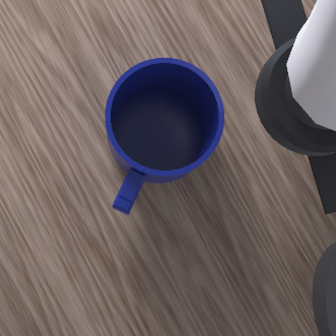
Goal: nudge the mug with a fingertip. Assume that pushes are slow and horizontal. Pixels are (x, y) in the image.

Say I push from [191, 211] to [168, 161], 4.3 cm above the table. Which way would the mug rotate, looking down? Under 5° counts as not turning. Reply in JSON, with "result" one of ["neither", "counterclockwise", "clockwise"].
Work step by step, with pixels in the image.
In the image, it goes mostly up.
The center of mass is at [156, 134].
The push's line passes through the center of mass.
Pushing up, through the center of mass, slides it with almost no turn.
Answer: {"result": "neither"}
